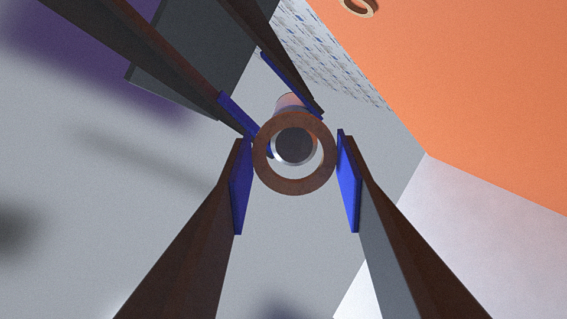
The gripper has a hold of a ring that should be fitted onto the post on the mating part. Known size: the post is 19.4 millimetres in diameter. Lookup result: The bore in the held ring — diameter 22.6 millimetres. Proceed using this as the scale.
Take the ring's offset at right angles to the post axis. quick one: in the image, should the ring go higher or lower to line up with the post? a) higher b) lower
a
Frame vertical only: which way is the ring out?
Toward the bottom
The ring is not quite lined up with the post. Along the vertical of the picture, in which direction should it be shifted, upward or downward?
Upward
